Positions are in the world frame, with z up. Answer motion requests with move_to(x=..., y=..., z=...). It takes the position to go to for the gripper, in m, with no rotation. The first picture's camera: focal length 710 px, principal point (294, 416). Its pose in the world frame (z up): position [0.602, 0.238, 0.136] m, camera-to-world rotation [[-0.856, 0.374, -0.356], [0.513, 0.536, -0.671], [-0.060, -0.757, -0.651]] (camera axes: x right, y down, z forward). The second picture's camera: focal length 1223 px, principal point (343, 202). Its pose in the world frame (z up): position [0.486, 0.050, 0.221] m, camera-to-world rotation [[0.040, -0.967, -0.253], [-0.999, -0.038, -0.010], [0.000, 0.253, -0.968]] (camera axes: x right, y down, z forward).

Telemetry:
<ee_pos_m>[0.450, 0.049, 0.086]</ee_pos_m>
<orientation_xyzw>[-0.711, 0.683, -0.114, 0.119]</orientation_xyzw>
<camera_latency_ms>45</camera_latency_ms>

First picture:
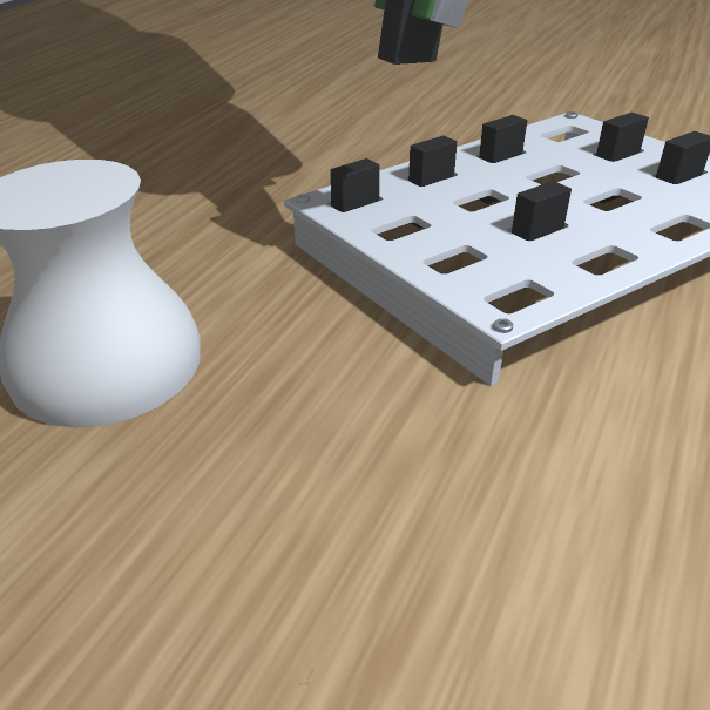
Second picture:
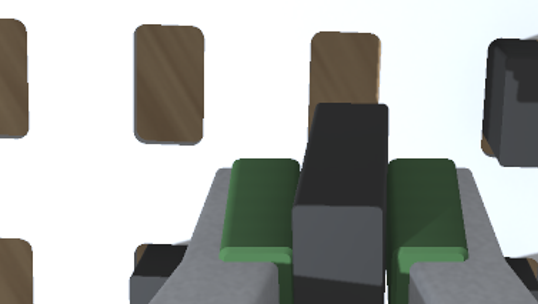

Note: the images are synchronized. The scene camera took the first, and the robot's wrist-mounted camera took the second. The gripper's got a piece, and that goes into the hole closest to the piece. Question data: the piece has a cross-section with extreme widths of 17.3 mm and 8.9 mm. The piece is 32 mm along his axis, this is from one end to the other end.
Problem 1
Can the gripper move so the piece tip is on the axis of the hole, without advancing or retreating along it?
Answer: move_to(x=0.450, y=0.050, z=0.086)
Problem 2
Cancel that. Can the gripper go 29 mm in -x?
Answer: move_to(x=0.421, y=0.049, z=0.086)
